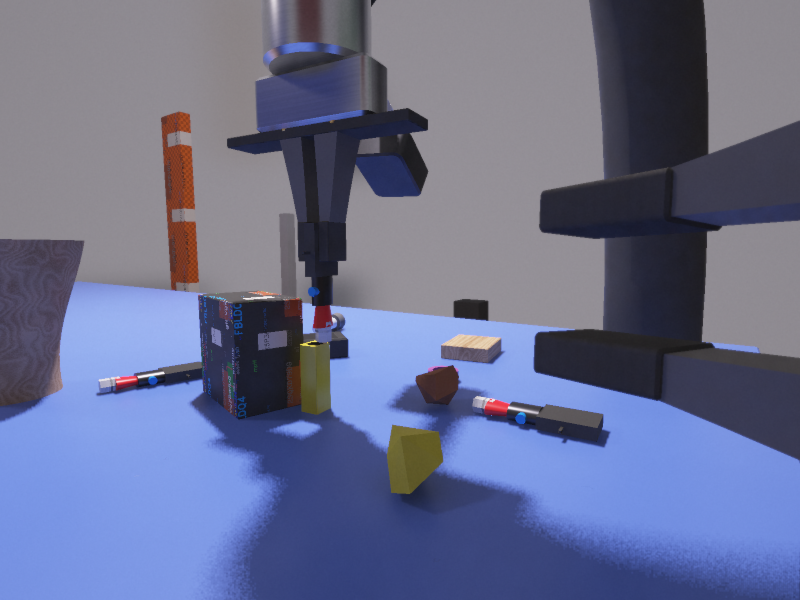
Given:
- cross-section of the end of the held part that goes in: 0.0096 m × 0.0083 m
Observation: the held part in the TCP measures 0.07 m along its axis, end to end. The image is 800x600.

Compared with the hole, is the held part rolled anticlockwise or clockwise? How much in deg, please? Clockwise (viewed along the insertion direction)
Unclear from this view: somewhere between 21° clockwise and 8° anticlockwise. I'd look again from closer, or from another side.
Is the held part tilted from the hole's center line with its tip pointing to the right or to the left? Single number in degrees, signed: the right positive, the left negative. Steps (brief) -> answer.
Tip at (323, 341)
30 mm back along its center line: (322, 291)
If it were straight, that would be at (322, 291)
The difference has a component of 0.0 px to the right
At about 1.71 px/mm, that's 0.0 / 1.71 = 0.0 mm
Its tail end leans asin(0.0 / 30) = 0° that way
=> 0
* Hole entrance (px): (314, 343)
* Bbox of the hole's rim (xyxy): [306, 342, 323, 345]
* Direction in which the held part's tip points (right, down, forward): [0.00, 0.99, 0.11]
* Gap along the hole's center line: 1.6 mm
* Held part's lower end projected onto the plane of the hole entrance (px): (323, 343)
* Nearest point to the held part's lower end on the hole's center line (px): (314, 341)
